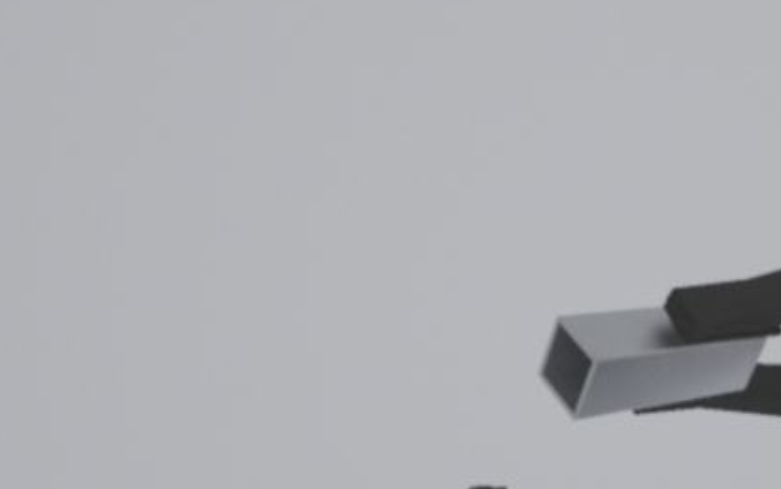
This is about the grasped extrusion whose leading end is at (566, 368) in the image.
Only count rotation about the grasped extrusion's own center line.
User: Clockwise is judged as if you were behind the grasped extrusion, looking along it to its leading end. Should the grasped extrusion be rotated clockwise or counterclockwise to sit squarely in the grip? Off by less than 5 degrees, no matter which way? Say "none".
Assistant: Counterclockwise
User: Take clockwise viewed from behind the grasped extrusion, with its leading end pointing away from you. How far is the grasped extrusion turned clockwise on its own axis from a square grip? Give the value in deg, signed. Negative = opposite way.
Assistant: 14
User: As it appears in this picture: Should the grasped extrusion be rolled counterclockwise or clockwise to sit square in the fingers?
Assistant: Clockwise
